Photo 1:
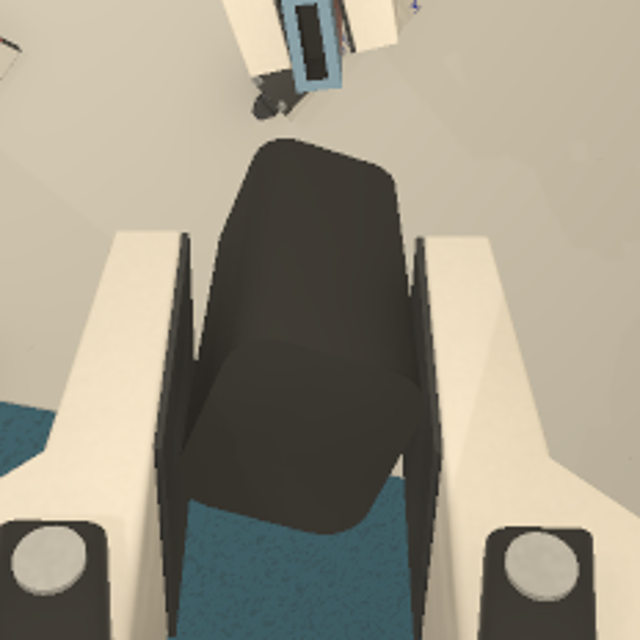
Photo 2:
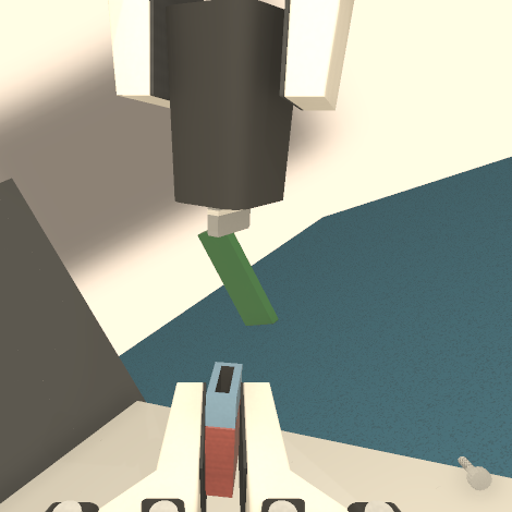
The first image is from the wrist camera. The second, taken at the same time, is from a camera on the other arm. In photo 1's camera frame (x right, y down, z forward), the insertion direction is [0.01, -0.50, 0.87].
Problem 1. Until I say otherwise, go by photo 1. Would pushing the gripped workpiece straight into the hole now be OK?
No. Roll the gripped workpiece 28° counterclockwise, as seen from its rear end. Then guide it straight in.
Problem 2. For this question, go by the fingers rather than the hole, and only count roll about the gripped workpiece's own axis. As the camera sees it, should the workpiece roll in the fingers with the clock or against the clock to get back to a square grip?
against the clock
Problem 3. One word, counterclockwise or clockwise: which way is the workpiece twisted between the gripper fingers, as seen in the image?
clockwise
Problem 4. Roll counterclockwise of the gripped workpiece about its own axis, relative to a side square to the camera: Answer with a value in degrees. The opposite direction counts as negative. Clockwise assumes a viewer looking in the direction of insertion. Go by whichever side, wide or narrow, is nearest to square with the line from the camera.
-19
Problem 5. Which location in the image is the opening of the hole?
(311, 42)
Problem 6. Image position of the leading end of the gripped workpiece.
(307, 184)
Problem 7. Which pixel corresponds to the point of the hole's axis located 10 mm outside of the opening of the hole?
(310, 84)
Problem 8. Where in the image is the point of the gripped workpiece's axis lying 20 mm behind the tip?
(302, 313)
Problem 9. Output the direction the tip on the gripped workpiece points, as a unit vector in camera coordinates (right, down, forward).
[0.01, -0.50, 0.86]
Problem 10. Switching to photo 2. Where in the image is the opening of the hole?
(225, 378)
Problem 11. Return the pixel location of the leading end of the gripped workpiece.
(229, 231)
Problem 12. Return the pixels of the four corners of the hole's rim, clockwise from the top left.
(221, 365), (234, 366), (229, 393), (214, 392)
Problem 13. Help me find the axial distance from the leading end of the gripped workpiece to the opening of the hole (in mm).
30.5
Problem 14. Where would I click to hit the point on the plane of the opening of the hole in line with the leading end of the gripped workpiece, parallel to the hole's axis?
(224, 379)
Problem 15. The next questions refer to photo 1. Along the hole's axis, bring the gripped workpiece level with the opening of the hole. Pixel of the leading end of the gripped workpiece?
(312, 42)
